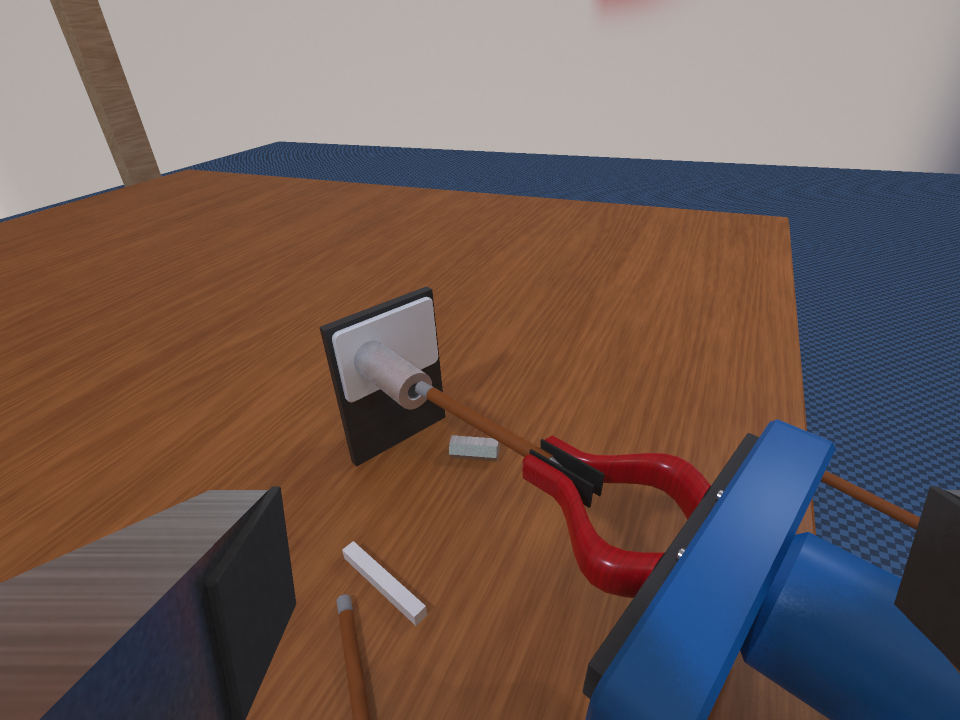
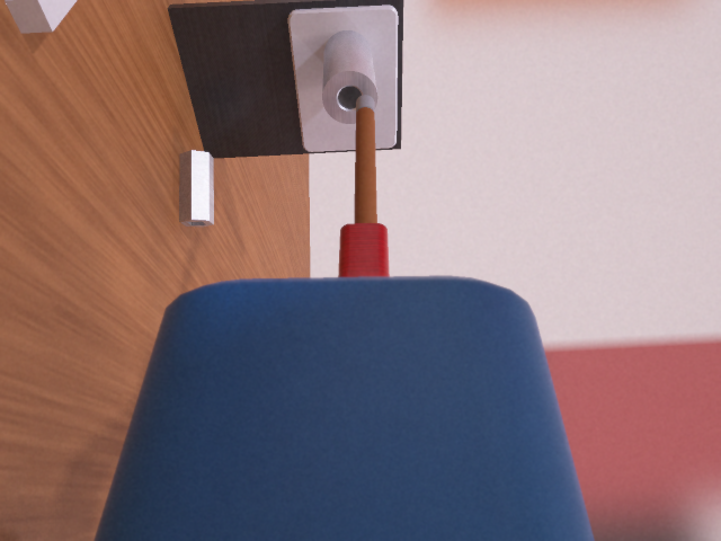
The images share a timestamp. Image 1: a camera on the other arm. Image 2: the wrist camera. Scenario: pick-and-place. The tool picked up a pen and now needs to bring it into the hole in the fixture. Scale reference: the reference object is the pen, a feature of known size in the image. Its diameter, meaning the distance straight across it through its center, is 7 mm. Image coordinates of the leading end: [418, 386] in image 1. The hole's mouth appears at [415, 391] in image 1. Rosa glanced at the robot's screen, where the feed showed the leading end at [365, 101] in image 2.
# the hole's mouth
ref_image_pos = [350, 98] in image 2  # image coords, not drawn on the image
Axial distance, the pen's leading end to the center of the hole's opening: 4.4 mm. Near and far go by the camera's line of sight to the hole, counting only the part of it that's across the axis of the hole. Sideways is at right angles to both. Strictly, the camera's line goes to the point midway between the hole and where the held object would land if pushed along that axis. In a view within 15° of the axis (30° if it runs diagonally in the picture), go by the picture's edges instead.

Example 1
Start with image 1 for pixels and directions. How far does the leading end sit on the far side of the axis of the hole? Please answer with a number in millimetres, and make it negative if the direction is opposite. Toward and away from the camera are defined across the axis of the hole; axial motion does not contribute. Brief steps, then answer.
Image 1: leading end at [418, 386], hole at [415, 391]
Image 2: leading end at [365, 101], hole at [350, 98]
Let g be the gap along the axis, d the offset away from image 1's camera, and s the offset downward in image 1
s ≈ -3.1 mm
In image 1 it looks -0.3 mm out along the axis: 0.71 g + 0.7 d + 0.01 s = -0.3
In image 2 it looks 5.8 mm across the axis (right is positive): -0.81 d - 0.58 s = 5.8
Solving: g = 4.5 mm, d = -4.9 mm
=> -4.9
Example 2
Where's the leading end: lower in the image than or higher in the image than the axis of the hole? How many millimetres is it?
higher, 3.1 mm
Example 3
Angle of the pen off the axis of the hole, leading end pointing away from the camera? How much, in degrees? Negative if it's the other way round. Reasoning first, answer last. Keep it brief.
If it were straight, the pen would be seen about 45° from end-on
It's seen about 52° from end-on
Its rear end leans 52 - 45 = 7° away from the camera, so its leading end points toward the camera
=> -7
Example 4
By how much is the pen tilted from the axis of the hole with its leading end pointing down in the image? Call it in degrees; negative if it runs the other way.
5
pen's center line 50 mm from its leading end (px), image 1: [490, 428]
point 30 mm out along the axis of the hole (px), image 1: [449, 416]
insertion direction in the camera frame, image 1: [-0.65, -0.39, 0.65]
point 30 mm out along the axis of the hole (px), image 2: [352, 134]
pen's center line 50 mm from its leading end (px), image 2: [365, 186]
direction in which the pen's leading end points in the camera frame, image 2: [0.00, -0.75, 0.66]
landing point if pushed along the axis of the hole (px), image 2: [364, 96]
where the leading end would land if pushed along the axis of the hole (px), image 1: [414, 382]
